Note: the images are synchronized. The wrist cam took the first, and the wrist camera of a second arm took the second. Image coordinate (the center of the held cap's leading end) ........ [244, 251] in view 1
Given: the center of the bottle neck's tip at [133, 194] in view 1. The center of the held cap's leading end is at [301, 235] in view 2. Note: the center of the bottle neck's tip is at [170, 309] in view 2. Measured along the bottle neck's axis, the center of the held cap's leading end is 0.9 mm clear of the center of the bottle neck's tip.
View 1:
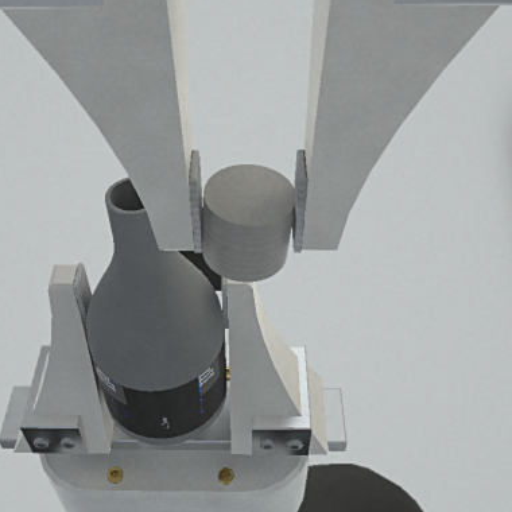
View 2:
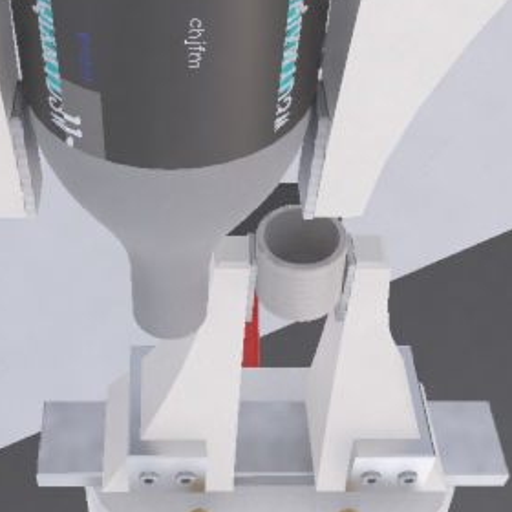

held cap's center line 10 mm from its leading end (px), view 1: [248, 211]
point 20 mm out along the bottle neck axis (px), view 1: [120, 113]
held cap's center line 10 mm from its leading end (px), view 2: [299, 272]
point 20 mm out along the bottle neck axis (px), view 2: [170, 378]
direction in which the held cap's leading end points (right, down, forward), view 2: [-0.06, -0.67, -0.74]
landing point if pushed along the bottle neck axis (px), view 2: [302, 232]
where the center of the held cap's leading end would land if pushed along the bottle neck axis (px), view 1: [244, 254]

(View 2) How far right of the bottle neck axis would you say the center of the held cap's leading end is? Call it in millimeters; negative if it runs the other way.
21

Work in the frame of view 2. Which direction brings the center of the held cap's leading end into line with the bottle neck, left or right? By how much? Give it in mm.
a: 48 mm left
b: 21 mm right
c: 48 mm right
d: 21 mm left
d

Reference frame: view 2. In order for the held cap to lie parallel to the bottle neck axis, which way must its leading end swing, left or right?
right

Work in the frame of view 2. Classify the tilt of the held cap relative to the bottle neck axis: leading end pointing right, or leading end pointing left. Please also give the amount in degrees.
left, 4°

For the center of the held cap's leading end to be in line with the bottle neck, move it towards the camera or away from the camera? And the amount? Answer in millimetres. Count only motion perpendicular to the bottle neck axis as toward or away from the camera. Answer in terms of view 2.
towards, 20 mm

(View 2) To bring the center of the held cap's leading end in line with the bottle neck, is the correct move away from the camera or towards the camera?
towards
